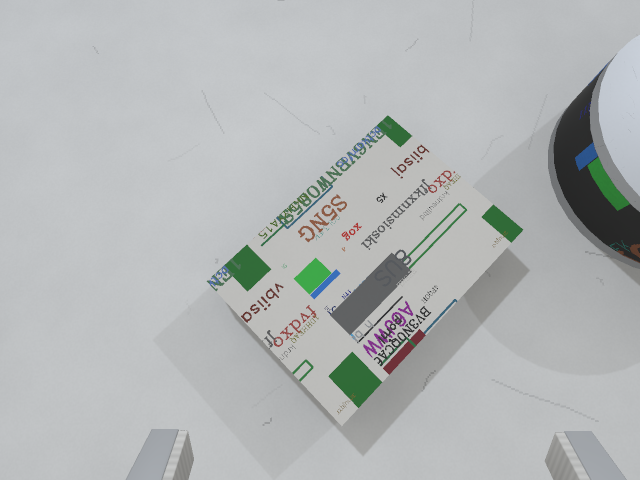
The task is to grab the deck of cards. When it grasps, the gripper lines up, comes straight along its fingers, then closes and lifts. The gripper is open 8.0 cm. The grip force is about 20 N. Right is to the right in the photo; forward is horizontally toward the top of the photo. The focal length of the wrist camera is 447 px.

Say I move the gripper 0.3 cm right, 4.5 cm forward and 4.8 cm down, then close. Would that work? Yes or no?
No
